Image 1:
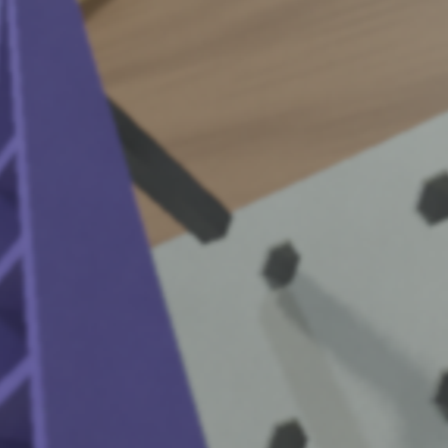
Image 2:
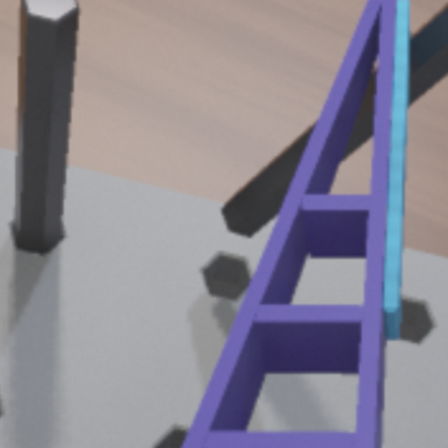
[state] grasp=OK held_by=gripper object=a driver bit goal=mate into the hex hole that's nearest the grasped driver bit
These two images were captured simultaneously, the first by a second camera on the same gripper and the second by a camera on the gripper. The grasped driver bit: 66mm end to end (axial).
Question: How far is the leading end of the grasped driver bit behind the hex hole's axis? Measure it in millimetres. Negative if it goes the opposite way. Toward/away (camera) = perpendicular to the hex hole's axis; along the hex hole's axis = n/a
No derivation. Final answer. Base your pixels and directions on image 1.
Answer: 2.0

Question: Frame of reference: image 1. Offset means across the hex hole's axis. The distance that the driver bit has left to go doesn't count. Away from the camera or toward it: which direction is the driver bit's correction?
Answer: Toward the camera.

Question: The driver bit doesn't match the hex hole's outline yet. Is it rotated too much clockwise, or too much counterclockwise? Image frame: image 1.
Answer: It's rotated too much counterclockwise.

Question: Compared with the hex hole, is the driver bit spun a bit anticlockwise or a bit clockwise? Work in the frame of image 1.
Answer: anticlockwise

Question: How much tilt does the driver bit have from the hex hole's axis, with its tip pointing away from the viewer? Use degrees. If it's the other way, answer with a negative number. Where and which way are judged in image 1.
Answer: 15

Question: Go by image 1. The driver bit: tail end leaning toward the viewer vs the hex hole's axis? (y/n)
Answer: Yes

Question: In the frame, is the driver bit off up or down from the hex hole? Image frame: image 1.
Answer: up

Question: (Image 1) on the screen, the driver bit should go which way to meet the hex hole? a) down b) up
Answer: a

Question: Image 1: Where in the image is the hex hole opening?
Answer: x=279, y=265

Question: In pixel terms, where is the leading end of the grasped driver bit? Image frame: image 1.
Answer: x=213, y=224

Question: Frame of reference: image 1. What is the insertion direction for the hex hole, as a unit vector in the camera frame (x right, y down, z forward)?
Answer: [0.79, 0.38, 0.49]

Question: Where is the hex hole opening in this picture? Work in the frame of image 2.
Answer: x=227, y=276

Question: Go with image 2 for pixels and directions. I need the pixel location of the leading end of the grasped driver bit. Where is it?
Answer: x=240, y=217

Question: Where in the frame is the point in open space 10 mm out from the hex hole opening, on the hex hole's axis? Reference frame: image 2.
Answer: x=236, y=245

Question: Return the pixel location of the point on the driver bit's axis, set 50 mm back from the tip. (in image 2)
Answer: x=424, y=59

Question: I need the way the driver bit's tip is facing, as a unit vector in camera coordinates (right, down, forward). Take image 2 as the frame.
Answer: [-0.56, 0.49, 0.67]

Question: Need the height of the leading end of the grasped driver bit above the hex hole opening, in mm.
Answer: 13.7 mm

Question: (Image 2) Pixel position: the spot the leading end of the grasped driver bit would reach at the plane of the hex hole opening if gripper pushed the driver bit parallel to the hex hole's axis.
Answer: x=227, y=260

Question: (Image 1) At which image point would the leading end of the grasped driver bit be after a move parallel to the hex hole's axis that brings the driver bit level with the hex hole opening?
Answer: x=275, y=250

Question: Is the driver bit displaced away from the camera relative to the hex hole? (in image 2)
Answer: Yes

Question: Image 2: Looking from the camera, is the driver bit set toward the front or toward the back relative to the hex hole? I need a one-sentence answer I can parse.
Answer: It is set toward the back.
